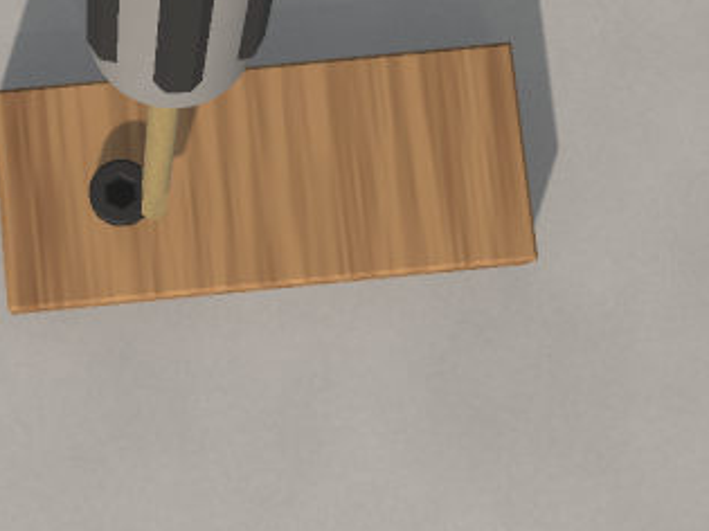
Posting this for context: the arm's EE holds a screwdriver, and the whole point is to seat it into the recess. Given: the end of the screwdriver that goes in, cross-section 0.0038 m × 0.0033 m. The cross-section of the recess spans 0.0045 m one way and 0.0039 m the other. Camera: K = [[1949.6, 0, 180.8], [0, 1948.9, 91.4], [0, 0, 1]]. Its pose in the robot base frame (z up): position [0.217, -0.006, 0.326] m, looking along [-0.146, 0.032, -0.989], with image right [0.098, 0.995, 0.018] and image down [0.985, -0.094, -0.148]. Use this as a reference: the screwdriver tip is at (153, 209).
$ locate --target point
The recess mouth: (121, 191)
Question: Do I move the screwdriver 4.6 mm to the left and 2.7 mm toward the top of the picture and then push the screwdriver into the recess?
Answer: No. Tilt the screwdriver's top 13.3° toward the bottom of the picture, pivoting on its tip. Roll it 11.3° anticlockwise, as seen from its top. Then make that move, and guide it straight in.
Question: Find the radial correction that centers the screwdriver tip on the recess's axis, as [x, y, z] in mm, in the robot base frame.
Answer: [-3.1, -4.3, 0.0]
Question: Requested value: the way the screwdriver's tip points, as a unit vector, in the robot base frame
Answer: [0.23, -0.05, -0.97]
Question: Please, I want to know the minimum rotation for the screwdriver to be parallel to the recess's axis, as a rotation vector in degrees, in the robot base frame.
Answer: [3, 13, 0]
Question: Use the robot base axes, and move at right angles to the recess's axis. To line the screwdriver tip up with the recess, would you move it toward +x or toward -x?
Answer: -x
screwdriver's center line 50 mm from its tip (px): (167, 75)
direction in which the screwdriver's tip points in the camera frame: [-0.05, 0.37, 0.93]
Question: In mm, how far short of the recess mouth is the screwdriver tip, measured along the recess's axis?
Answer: Can't tell exactly from nearly end-on: roughly 0 to 12 mm. A look from the side would help.
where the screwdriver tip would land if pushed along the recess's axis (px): (153, 210)
